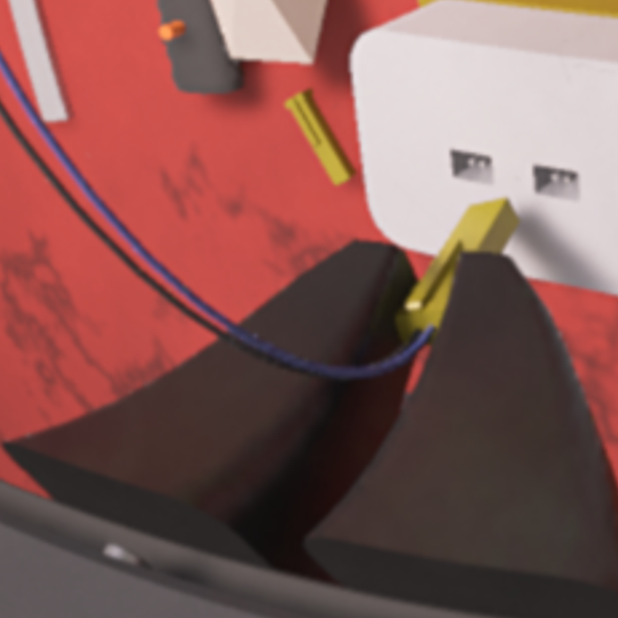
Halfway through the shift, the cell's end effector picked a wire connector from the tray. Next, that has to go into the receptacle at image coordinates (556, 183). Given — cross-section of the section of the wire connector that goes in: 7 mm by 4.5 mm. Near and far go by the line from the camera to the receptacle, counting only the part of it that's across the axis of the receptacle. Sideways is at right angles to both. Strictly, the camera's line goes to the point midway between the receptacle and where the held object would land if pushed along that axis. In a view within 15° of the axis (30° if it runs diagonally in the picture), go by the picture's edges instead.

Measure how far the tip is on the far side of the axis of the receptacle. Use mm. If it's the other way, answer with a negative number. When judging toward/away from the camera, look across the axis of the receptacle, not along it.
9.5
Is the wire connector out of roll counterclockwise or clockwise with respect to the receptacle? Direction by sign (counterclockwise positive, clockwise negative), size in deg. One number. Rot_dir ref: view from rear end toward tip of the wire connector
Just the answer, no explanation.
19
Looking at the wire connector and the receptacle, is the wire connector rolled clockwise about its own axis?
no
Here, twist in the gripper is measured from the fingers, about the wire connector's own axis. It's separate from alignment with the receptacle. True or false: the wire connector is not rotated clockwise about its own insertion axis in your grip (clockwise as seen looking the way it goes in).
True
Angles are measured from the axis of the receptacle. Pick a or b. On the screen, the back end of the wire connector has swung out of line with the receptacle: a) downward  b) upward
a
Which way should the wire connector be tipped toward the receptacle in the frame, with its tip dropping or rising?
dropping
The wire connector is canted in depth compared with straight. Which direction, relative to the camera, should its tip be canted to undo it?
Toward the camera
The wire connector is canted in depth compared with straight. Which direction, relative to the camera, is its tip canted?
Away from the camera
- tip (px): x=494, y=212
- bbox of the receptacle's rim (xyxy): [532, 163, 580, 202]
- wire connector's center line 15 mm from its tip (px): x=460, y=269
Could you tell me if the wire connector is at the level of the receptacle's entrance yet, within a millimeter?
no
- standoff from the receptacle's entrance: 3.6 mm
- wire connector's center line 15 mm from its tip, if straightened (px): x=440, y=258
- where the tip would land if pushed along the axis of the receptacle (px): x=506, y=202
